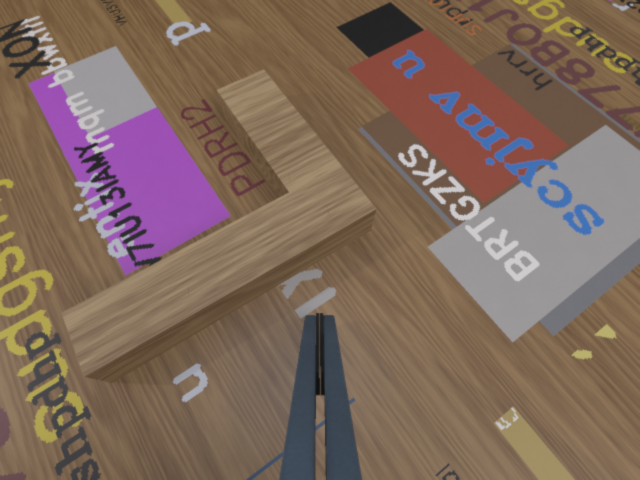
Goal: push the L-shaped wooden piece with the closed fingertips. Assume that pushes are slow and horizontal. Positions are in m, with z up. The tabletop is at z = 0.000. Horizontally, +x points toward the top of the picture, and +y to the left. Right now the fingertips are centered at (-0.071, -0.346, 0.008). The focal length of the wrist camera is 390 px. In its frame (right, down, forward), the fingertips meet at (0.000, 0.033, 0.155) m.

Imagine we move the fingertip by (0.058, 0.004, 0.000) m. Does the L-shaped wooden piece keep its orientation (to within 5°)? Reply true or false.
false

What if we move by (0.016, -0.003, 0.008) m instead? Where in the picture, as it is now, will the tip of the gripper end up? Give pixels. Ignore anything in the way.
(327, 279)
